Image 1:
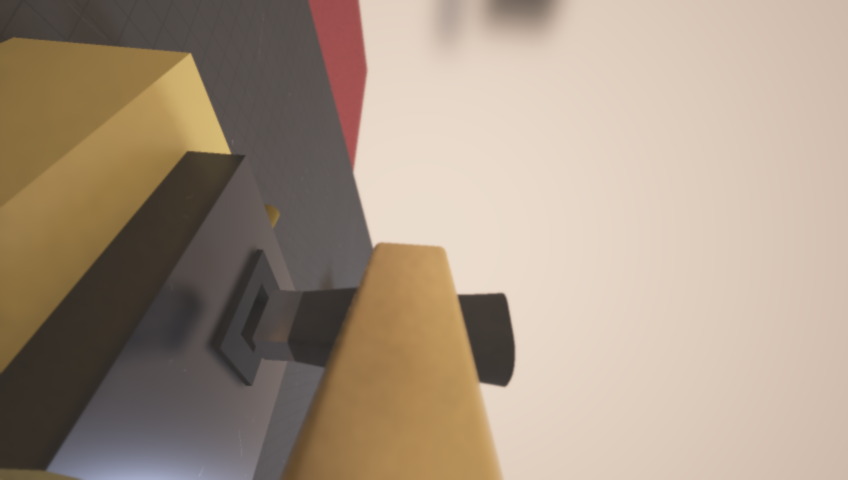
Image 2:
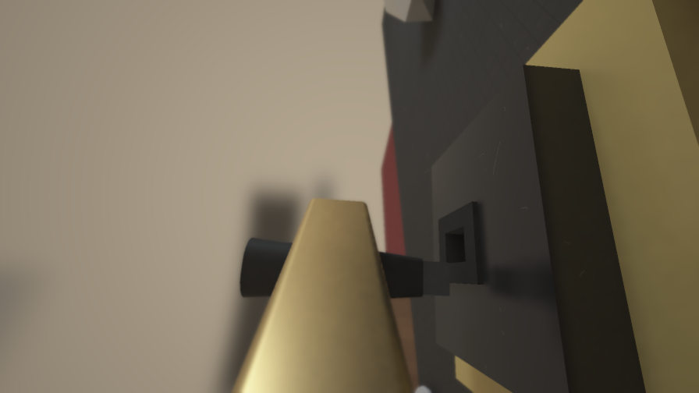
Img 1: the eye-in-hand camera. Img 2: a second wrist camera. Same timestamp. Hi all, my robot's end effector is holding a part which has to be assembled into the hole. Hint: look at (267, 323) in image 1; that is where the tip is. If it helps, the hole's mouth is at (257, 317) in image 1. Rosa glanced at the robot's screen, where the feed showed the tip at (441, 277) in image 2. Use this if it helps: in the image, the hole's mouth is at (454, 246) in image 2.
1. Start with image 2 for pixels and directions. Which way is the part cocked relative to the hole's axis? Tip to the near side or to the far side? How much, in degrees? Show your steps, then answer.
If it were straight, the part would be seen about 69° from end-on
It's seen about 69° from end-on
Its tail end leans 69 - 69 = 0°
Final answer: 0°
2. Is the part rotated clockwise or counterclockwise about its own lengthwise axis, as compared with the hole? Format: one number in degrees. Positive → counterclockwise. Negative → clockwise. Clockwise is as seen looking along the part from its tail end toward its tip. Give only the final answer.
-3
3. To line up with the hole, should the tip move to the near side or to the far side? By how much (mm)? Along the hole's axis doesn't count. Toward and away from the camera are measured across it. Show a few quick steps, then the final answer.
Image 2: tip at (441, 277), hole at (454, 246)
Image 1: tip at (267, 323), hole at (257, 317)
Let g be the gap along the axis, d the offset away from image 2's camera, and s the offset downward in image 2
s ≈ 9.4 mm
In image 2 it looks 3.4 mm out along the axis: 0.92 g + 0.39 d - 0.02 s = 3.4
In image 1 it looks 1.2 mm across the axis (down is positive): -0.85 d - 0.53 s = 1.2
Solving: g = 7.0 mm, d = -7.3 mm
Final answer: far side, 7.3 mm
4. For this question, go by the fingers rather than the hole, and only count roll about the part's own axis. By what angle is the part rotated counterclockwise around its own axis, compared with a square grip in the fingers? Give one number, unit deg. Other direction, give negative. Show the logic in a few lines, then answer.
Across its tip, its midline runs from (441, 262) to (441, 292)
Square in the fingers, that would run from (443, 264) to (438, 289)
So it's rolled about 29° counterclockwise
Final answer: 29
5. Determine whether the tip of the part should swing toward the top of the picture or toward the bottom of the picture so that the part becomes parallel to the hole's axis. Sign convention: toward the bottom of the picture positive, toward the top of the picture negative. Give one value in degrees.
0
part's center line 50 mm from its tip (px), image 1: (491, 337)
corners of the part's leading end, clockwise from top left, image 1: (271, 291), (279, 311), (262, 357), (252, 339)
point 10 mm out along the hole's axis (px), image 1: (297, 319)
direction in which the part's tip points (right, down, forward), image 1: [-1.00, -0.07, -0.04]
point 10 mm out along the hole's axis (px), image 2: (423, 244)
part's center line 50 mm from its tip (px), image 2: (262, 266)
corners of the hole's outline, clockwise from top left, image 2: (445, 233), (463, 226), (465, 261), (446, 263)
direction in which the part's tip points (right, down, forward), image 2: [1.00, 0.07, 0.04]
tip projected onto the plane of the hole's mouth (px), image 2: (465, 279)
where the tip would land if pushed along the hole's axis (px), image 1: (234, 321)
